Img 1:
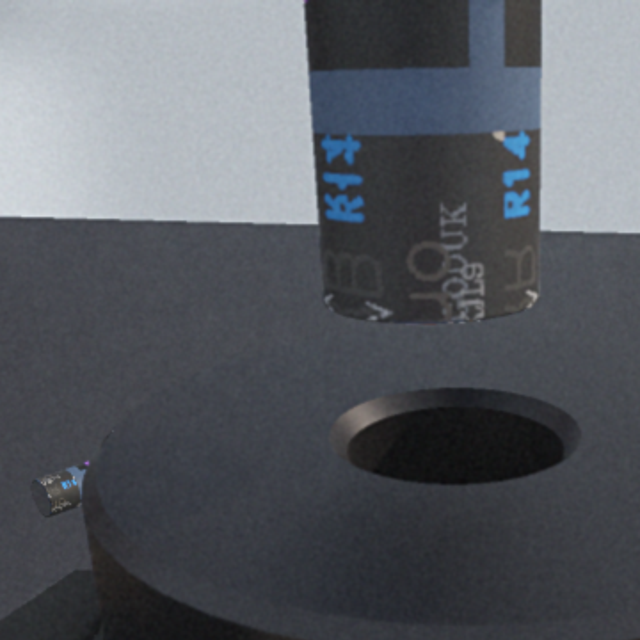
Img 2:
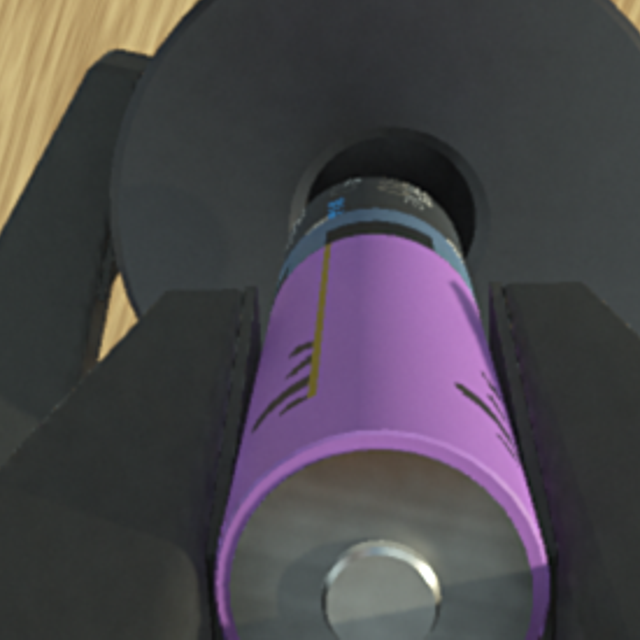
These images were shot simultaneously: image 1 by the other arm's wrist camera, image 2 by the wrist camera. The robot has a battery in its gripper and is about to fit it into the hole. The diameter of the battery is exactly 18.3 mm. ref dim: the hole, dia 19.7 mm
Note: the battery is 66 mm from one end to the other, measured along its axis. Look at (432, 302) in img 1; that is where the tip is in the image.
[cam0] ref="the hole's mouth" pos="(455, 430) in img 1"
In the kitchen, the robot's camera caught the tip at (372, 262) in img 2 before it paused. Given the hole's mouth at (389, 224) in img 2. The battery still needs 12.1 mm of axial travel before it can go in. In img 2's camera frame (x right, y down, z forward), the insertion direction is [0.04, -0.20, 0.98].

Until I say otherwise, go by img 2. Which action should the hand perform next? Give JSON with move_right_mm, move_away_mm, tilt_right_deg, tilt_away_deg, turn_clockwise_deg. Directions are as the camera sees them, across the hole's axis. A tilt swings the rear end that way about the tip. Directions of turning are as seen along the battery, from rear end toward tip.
{"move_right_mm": 2.1, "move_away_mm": -0.2, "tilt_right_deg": 0, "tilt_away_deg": 3, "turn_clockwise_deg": 0}
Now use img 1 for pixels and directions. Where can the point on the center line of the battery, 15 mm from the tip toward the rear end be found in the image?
(426, 116)
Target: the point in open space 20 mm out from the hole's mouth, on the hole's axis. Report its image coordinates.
(454, 206)
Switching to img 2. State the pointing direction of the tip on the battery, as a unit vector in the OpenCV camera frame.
[0.05, -0.15, 0.99]
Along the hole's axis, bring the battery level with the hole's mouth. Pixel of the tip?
(371, 227)
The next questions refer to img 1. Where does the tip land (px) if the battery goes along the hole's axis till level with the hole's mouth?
(434, 434)
